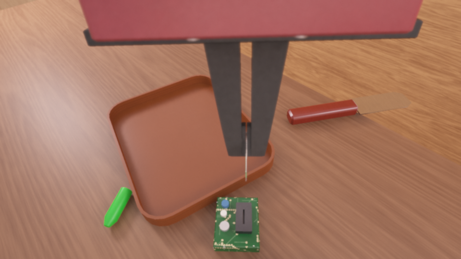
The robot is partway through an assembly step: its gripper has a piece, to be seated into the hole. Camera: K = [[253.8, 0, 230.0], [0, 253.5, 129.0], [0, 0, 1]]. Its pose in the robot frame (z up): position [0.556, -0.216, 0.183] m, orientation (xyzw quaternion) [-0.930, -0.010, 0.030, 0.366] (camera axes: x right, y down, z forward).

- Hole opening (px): [243, 216]
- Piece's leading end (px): [246, 172]
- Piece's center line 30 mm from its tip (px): [246, 141]
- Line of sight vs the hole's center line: 24 degrees
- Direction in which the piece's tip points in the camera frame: [0.04, 0.65, 0.76]
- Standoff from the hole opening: 65.3 mm
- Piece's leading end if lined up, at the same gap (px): [242, 168]
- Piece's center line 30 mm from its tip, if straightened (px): [245, 139]
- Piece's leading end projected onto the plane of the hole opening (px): [246, 219]
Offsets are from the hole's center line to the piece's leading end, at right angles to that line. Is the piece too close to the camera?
Yes.
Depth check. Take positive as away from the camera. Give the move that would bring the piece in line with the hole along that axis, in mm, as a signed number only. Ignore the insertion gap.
+2.7
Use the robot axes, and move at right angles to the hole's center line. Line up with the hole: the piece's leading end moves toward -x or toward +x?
-x
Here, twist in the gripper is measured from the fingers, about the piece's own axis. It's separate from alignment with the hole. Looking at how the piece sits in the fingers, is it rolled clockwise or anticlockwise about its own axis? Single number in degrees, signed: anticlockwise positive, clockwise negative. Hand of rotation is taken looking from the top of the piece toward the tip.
0
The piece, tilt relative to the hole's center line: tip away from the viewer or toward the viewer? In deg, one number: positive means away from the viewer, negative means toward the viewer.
2
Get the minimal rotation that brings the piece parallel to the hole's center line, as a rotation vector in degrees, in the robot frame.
[-2, -1, 0]
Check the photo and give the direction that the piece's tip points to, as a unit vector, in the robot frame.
[-0.01, 0.04, -1.00]
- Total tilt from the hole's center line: 2 degrees
